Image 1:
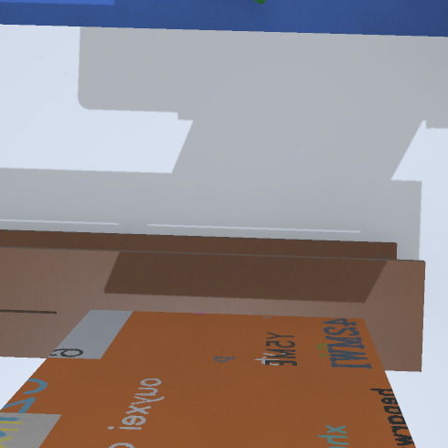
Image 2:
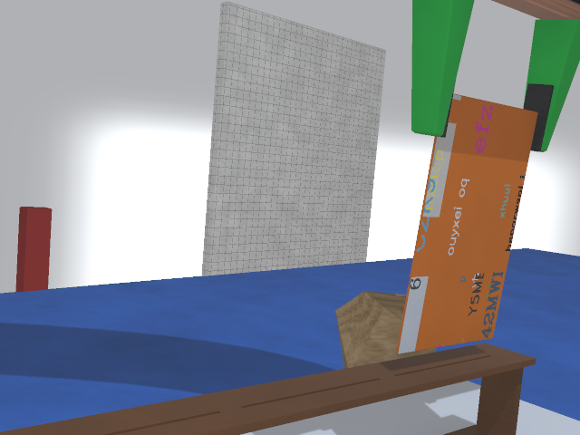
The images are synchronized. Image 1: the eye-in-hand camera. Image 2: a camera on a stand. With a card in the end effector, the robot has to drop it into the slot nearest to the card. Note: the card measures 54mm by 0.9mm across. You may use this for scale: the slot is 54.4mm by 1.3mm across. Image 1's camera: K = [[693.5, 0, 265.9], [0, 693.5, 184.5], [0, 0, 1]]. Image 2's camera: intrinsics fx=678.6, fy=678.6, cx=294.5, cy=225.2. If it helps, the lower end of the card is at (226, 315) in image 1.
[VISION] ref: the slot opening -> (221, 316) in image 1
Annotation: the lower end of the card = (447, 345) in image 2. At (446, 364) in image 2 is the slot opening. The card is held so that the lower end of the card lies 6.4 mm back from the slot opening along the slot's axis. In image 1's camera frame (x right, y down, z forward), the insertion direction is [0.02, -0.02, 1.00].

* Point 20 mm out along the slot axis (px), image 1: (211, 340)
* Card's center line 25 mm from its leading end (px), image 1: (216, 362)
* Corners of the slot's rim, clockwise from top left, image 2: (395, 374), (488, 355), (491, 356), (398, 375)
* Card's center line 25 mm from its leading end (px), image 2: (460, 277)
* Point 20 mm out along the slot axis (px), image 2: (452, 309)
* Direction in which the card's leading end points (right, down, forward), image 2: [-0.15, 0.98, 0.16]
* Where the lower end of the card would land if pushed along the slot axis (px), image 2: (445, 363)
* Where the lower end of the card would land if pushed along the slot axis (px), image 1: (229, 309)
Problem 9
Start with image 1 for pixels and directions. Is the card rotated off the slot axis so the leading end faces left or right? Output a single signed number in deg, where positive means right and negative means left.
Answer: -0.2
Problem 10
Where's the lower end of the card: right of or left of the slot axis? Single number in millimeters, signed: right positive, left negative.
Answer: 2
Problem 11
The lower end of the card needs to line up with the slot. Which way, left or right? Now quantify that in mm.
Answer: 2 mm left
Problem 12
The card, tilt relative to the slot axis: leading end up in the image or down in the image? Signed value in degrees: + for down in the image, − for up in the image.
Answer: -5.2
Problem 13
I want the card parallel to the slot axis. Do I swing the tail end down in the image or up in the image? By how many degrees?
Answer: 5.2° up
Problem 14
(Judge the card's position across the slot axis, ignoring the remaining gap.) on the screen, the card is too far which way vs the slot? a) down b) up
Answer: b
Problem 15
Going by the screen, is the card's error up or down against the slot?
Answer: The error is up on the screen.
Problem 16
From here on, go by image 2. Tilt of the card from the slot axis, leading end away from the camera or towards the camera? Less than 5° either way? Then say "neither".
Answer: neither
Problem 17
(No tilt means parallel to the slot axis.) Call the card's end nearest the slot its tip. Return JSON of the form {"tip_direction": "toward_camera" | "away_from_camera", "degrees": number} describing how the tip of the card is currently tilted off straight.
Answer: {"tip_direction": "away_from_camera", "degrees": 2.7}
